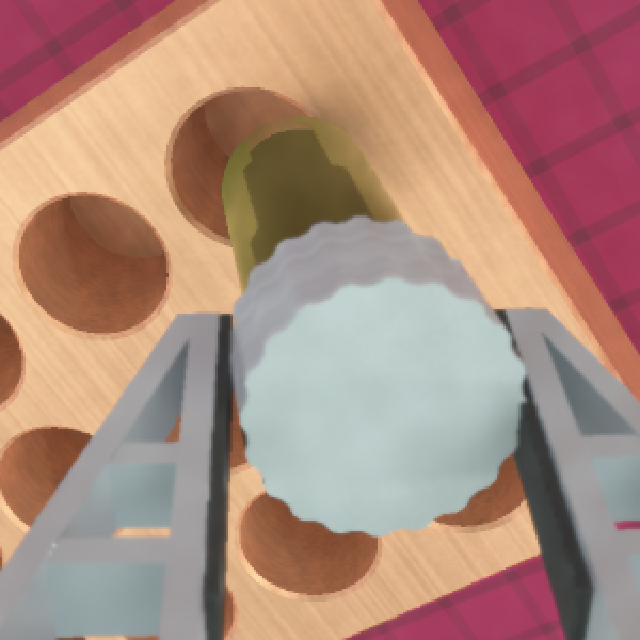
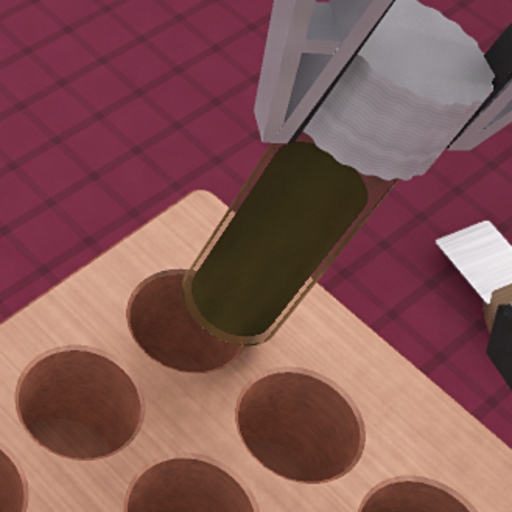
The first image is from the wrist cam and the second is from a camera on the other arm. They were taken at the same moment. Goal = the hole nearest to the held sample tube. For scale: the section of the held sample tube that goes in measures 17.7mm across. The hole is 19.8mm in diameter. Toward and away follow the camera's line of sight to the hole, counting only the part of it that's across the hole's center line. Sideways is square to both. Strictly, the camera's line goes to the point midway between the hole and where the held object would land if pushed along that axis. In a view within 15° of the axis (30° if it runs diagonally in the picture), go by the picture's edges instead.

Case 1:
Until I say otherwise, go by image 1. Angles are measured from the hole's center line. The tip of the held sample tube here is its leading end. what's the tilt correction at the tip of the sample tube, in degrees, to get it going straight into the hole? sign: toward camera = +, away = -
+7°
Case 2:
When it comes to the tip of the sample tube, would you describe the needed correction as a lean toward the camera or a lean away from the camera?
Toward
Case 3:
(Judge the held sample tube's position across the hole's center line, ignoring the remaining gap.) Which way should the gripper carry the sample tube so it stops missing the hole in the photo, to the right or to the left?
It should carry it to the left.
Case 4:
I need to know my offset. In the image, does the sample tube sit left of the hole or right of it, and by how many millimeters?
Right of it, 6 mm
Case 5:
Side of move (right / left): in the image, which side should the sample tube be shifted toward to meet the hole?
Left
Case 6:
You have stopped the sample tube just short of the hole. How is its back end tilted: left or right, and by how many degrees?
Right, 11°
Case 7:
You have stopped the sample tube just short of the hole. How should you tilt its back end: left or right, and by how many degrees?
Left, 11°
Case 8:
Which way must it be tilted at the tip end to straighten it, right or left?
right
